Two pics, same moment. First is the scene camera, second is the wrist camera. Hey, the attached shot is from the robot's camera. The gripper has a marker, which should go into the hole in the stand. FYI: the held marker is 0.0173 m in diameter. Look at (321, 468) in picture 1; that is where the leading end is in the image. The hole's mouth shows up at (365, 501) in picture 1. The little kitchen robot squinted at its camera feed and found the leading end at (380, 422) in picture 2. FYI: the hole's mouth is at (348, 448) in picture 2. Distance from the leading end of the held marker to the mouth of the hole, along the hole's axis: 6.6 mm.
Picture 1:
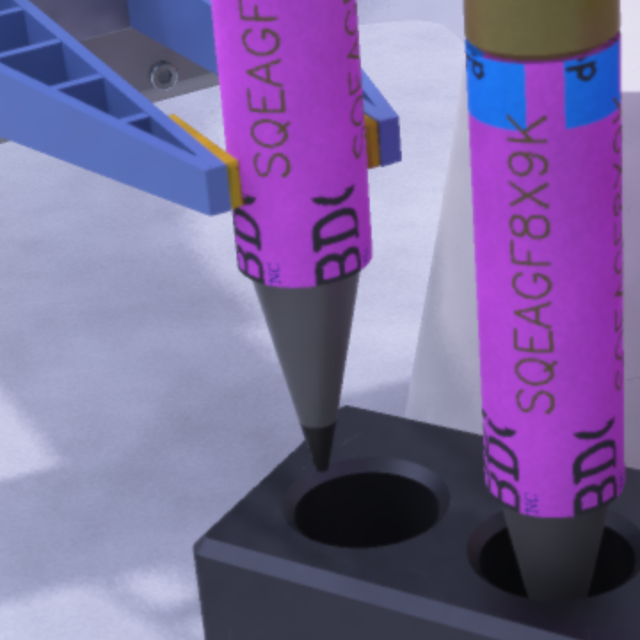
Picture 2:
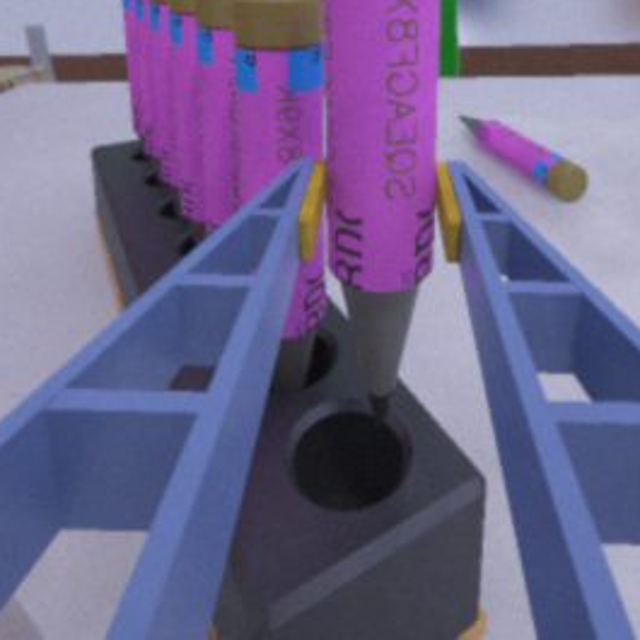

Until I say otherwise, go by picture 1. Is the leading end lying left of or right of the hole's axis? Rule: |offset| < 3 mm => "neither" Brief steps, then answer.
Leading end at (321, 468), hole at (365, 501)
Gap along the axis ≈ 6.6 mm
Pushed straight in, it lands at (325, 510)
Its miss has a component of 40.4 px left
Scale that way ≈ 7.35 px/mm
Offset = 40.4 / 7.35 = 5.5 mm
So: Left
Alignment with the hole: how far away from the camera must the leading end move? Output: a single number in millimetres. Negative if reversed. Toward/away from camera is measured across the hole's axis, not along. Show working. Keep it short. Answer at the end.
Picture 1: leading end at (321, 468), hole at (365, 501)
Picture 2: leading end at (380, 422), hole at (348, 448)
Let g be the gap along the axis, d the offset away from picture 1's camera, and s the offset to the right in picture 1
s ≈ -5.5 mm
In picture 1 it looks 4.8 mm out along the axis: 0.84 g + 0.54 d + 0.01 s = 4.8
In picture 2 it looks 3.6 mm out along the axis: 0.69 g - 0.63 d + 0.35 s = 3.6
Solving: g = 6.7 mm, d = -1.4 mm
So: 1.4
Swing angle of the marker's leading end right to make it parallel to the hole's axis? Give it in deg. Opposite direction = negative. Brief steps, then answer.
Leading end at (321, 468)
50 mm back along its center line: (293, 121)
If it were straight, that would be at (290, 122)
The difference has a component of 3.5 px right
At about 8.16 px/mm, that's 3.5 / 8.16 = 0.4 mm
Its rear end leans asin(0.4 / 50) = 0° that way
So: 0
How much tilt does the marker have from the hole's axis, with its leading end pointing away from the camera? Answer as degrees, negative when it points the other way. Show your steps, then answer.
If it were straight, the marker would be seen about 59° from end-on
It's seen about 59° from end-on
Its rear end leans 59 - 59 = 0°
So: 0
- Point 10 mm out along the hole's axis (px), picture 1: (360, 438)
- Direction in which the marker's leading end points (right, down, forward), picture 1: [0.11, 0.88, 0.46]
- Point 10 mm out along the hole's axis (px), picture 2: (348, 401)
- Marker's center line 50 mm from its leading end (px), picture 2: (380, 152)
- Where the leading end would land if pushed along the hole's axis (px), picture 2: (379, 454)
